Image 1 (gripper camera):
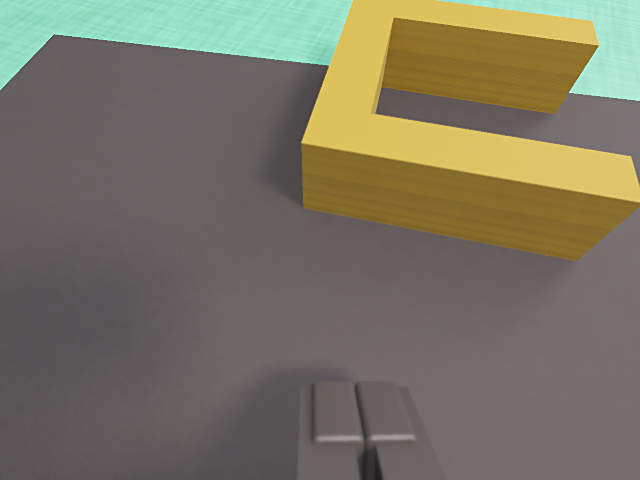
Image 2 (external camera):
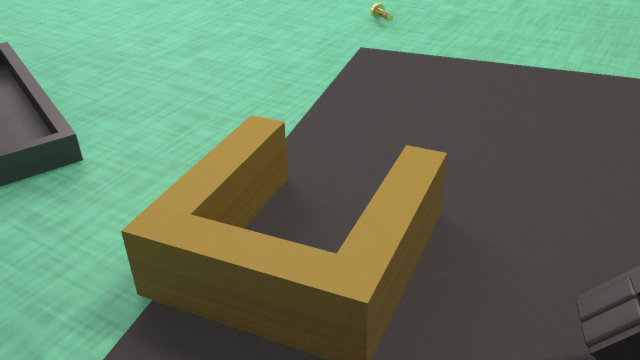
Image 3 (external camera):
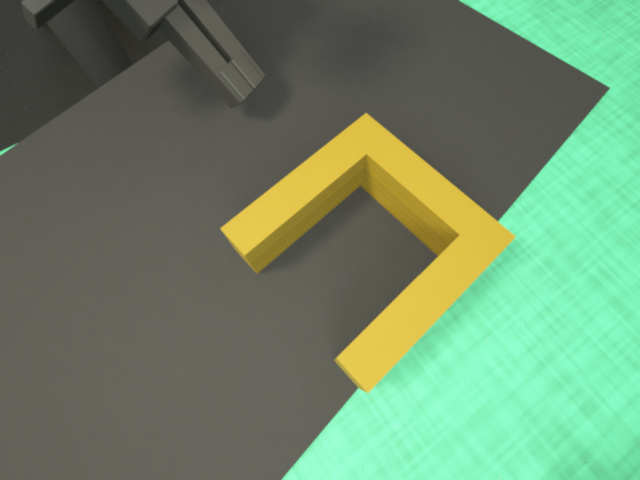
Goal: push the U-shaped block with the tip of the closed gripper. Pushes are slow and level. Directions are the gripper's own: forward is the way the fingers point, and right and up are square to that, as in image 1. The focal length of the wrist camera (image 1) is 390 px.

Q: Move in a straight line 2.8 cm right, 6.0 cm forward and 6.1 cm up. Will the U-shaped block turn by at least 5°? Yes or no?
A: No
